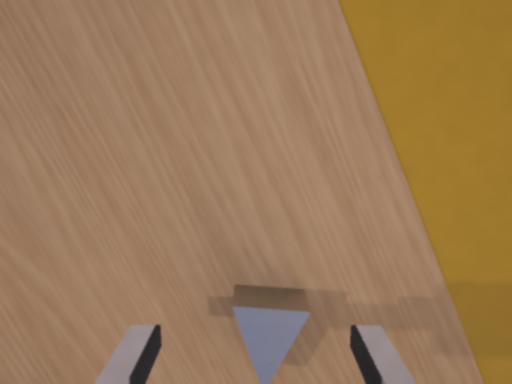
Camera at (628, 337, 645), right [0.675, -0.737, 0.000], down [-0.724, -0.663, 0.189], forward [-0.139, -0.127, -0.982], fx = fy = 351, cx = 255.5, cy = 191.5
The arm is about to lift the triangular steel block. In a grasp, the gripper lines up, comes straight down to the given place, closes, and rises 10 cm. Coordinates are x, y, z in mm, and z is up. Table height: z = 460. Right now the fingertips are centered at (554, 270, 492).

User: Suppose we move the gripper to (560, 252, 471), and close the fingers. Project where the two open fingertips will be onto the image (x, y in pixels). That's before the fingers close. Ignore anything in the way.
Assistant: (203, 324) and (370, 325)

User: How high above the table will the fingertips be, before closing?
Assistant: 11 mm

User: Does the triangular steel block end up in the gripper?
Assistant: Yes.

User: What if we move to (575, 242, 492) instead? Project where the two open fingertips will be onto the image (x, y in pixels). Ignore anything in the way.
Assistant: (233, 341) and (420, 341)

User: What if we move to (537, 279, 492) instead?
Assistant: (125, 345) and (312, 346)
